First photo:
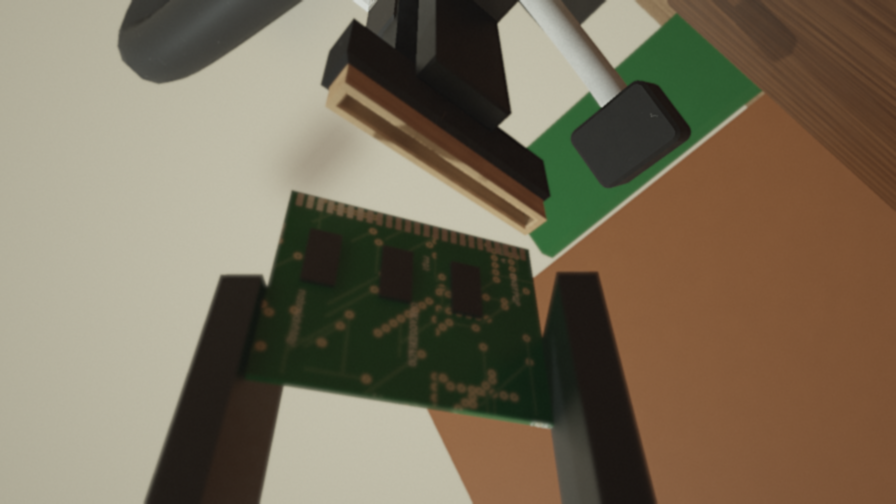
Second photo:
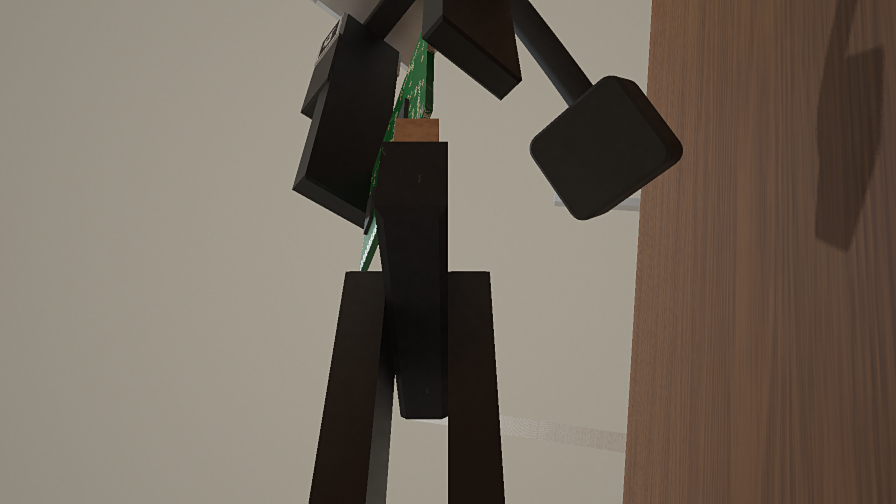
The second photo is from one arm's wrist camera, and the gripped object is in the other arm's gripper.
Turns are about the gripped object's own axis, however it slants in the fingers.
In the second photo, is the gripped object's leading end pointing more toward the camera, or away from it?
Toward
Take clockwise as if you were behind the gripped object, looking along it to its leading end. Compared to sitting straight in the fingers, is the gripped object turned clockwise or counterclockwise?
Clockwise
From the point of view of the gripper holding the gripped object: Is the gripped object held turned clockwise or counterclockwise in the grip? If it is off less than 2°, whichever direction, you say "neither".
Clockwise
